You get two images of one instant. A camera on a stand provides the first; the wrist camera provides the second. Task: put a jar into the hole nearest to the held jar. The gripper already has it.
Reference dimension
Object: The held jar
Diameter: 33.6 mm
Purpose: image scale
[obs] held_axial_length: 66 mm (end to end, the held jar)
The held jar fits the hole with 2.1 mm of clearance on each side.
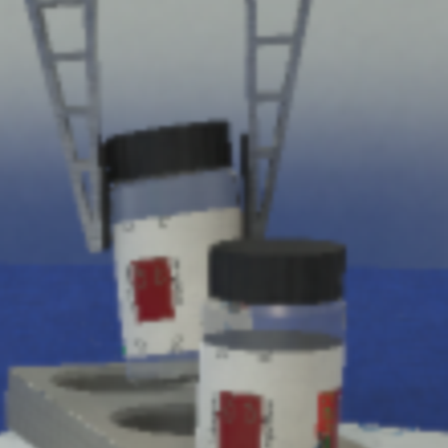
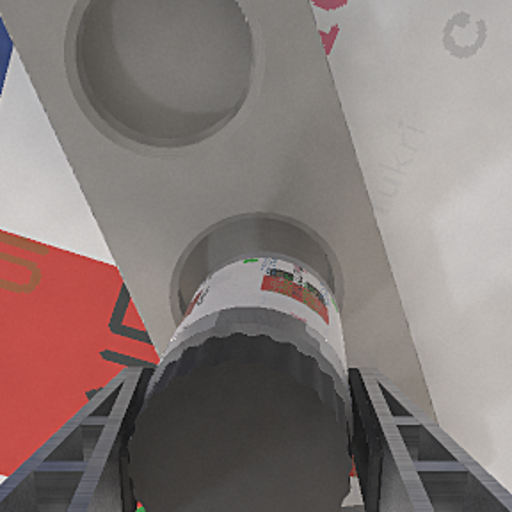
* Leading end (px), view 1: (191, 378)
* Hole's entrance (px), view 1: (187, 419)
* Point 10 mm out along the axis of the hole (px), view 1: (188, 382)
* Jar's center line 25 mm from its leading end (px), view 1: (182, 285)
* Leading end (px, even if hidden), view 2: (264, 322)
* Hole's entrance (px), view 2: (257, 296)
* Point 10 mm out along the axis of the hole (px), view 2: (260, 313)
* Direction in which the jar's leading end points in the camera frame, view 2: [0.07, -0.26, 0.96]
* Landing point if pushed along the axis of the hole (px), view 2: (260, 302)
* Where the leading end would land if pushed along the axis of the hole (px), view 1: (190, 420)
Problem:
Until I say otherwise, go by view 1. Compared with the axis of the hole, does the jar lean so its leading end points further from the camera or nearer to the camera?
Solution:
Nearer
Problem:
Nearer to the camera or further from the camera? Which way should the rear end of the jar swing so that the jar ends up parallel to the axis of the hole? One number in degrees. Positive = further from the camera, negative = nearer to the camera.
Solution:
-8
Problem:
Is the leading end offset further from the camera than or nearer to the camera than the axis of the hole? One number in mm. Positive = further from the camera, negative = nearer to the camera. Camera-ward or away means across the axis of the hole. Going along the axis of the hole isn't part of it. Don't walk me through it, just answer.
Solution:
-1.6
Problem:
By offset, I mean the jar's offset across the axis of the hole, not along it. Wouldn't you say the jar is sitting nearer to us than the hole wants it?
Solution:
Yes
